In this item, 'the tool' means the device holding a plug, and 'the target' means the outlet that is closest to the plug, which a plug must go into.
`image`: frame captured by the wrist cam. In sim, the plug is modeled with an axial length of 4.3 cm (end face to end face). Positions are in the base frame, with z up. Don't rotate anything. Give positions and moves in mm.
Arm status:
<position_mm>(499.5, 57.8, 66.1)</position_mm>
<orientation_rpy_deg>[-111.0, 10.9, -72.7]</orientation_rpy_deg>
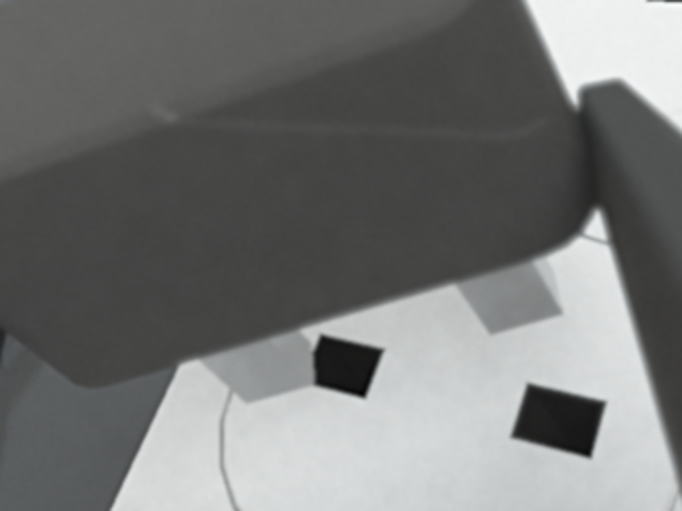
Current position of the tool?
(499.5, 57.8, 66.1)
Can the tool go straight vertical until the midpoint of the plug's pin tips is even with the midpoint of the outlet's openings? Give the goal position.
(499.5, 57.8, 54.9)
